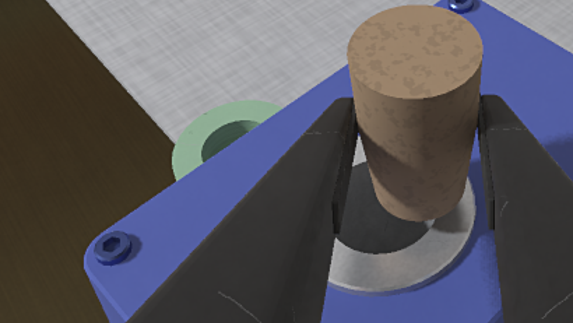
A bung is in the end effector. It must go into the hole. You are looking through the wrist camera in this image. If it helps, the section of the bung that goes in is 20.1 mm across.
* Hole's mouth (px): (381, 203)
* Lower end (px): (420, 182)
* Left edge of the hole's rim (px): (324, 208)
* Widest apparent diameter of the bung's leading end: 91 px
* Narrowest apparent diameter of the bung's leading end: 74 px
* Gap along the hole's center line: 5.3 mm
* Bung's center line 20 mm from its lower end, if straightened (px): (417, 106)
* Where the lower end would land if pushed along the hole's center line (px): (420, 200)
